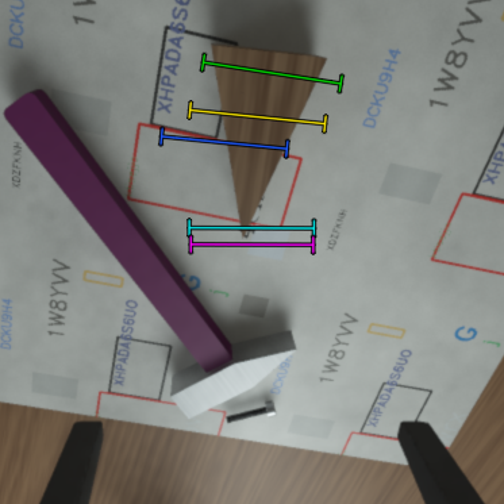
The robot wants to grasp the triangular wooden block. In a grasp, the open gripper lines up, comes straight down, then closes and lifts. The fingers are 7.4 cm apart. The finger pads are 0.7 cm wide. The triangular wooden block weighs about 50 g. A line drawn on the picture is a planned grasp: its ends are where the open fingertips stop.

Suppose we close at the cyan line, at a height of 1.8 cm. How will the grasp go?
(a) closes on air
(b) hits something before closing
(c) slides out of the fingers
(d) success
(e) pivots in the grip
d
